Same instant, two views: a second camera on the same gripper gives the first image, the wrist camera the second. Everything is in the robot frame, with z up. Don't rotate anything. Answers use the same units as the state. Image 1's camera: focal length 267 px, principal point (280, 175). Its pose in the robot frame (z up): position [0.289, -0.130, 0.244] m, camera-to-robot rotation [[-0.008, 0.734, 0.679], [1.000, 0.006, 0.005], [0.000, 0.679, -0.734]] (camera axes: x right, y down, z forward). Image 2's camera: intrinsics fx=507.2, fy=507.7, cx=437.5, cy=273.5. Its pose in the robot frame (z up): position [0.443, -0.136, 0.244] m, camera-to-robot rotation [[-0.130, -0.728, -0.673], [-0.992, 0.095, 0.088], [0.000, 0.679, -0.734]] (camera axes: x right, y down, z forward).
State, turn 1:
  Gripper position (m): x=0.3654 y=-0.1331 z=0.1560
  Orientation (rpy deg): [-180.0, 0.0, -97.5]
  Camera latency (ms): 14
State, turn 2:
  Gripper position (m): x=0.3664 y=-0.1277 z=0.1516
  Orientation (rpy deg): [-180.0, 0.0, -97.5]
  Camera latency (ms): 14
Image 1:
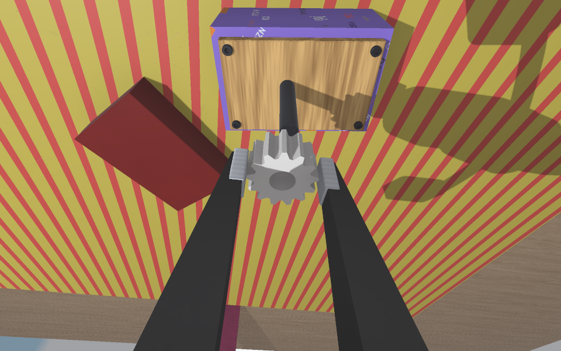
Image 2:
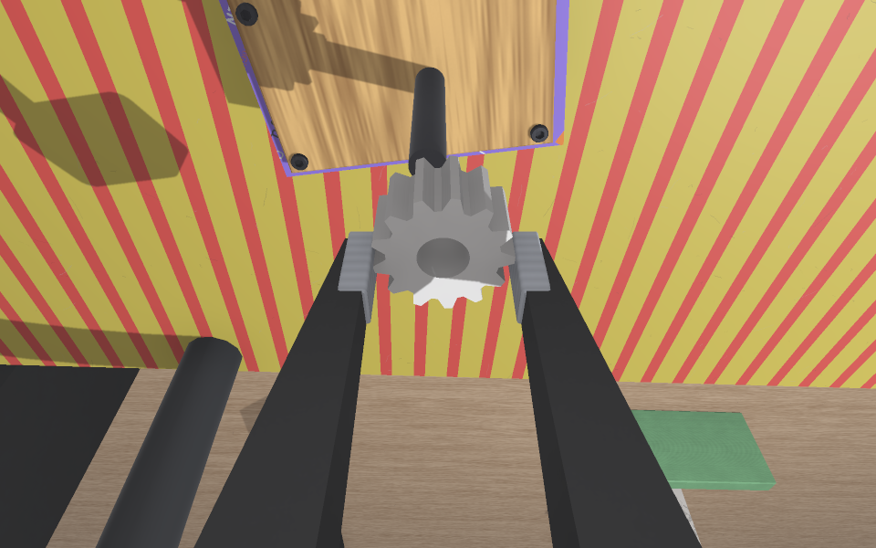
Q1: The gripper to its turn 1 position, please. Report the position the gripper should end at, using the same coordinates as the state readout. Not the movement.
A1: x=0.3654 y=-0.1331 z=0.1560

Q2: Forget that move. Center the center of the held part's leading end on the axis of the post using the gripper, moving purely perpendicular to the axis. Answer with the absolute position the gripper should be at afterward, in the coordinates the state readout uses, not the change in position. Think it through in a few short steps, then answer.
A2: Now at x=0.3664 y=-0.1277 z=0.1516
Move by x=0.0007 y=0.0039 z=0.0000
x: 0.3664 + 0.0007 = 0.3671
y: -0.1277 + 0.0039 = -0.1238
z: 0.1516 + 0.0000 = 0.1516
=> x=0.3671 y=-0.1238 z=0.1516

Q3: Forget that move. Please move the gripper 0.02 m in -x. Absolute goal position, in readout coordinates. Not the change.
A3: x=0.3464 y=-0.1277 z=0.1516
